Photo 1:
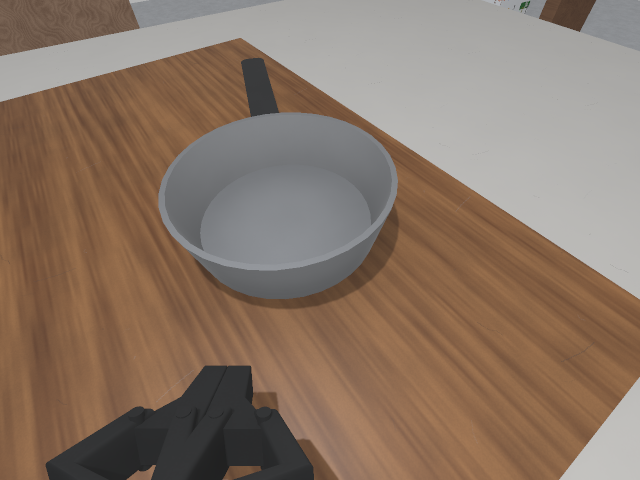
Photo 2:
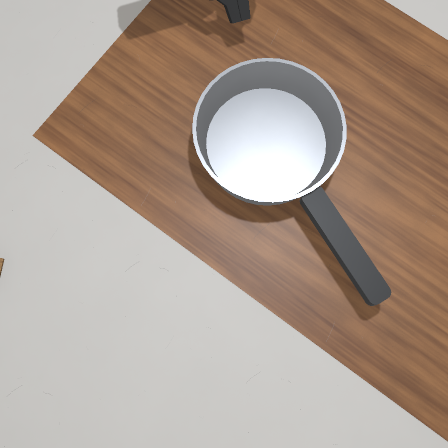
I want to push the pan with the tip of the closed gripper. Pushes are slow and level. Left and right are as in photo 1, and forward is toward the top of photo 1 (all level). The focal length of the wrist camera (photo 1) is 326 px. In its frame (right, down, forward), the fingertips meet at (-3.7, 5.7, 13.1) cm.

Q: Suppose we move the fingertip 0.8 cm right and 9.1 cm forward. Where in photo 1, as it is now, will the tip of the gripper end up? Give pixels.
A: (270, 215)

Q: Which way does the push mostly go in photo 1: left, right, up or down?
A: up

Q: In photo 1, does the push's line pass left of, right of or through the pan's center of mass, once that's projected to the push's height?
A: Through it

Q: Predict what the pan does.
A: It slides along with almost no turn.

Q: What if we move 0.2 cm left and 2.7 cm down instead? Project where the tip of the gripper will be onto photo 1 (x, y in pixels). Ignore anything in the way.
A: (238, 397)

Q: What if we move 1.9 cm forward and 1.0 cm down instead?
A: (241, 344)
